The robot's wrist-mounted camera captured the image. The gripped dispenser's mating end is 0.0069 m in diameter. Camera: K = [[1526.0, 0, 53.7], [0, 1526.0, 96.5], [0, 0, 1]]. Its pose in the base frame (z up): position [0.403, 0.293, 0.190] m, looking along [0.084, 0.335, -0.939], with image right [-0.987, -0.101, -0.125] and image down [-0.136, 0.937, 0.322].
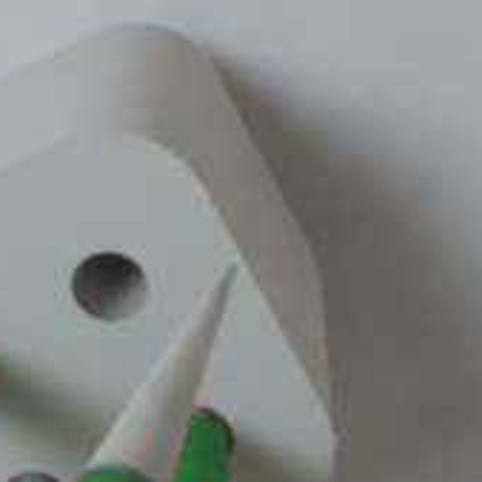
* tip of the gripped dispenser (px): (229, 269)
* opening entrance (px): (109, 287)
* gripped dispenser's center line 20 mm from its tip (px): (172, 386)
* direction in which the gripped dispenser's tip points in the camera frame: [0.35, -0.42, 0.84]
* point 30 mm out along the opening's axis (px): (79, 434)
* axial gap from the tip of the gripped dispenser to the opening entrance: 11 mm
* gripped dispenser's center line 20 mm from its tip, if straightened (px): (226, 368)
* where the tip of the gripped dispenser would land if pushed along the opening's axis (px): (231, 224)

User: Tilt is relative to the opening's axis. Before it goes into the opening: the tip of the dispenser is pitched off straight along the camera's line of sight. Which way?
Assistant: Toward the lens

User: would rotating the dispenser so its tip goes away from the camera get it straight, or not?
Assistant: yes

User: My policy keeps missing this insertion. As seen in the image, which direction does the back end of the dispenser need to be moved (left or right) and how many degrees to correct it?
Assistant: Right, 12 degrees

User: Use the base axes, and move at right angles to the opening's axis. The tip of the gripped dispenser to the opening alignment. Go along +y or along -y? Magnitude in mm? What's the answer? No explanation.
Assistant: 9 mm +y

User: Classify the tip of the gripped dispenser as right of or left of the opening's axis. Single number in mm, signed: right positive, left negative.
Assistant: 12

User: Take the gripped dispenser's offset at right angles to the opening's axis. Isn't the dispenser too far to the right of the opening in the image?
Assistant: Yes

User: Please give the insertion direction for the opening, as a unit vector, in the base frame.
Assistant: [0.00, 0.00, -1.00]

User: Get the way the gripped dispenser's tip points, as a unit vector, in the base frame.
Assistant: [-0.21, -0.15, -0.97]

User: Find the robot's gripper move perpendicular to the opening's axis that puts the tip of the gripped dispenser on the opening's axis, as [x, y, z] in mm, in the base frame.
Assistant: [11.9, 9.4, 0.0]

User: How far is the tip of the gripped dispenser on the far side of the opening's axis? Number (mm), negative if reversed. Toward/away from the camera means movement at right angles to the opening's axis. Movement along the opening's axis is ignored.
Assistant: -9

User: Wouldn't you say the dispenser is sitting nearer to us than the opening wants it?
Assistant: Yes
